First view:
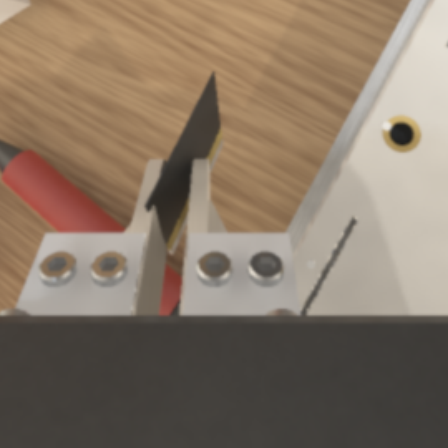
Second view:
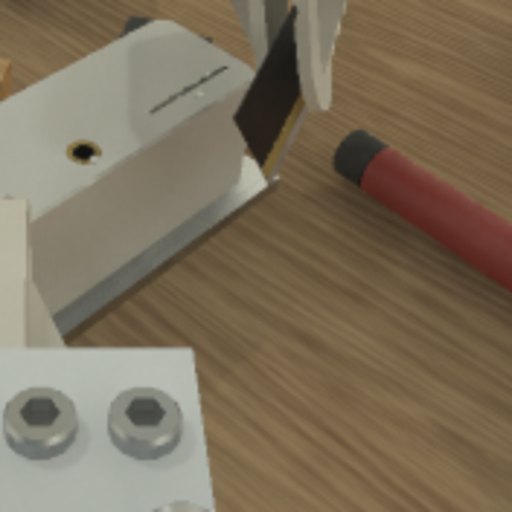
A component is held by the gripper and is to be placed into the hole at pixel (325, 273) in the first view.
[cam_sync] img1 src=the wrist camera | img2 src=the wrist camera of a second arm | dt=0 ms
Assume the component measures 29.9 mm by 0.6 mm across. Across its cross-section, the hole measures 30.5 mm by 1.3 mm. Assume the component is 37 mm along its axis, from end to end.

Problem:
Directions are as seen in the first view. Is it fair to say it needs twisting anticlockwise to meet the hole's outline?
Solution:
No

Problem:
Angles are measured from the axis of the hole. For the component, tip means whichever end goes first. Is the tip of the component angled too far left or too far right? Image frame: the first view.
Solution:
Too far left

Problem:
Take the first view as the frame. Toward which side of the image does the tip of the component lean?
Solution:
Left

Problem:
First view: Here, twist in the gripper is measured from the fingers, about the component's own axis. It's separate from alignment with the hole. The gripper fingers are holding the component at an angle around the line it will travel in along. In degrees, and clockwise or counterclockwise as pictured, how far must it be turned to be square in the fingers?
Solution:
23 degrees, counterclockwise

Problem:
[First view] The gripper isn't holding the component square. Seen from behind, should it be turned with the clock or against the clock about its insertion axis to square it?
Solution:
It should be turned against the clock.

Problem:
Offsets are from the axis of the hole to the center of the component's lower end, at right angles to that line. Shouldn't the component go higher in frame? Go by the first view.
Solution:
No

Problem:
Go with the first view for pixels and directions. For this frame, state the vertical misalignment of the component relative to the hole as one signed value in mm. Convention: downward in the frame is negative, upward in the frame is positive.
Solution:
+18.0 mm

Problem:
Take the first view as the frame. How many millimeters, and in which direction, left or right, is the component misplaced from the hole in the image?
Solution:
29.8 mm, left

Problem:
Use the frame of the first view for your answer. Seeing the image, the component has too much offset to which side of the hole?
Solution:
The left

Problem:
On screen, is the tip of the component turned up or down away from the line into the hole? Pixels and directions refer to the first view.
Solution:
down

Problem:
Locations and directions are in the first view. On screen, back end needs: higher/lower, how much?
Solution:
Lower, 28°

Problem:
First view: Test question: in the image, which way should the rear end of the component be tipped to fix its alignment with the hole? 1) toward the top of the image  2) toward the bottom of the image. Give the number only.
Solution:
2
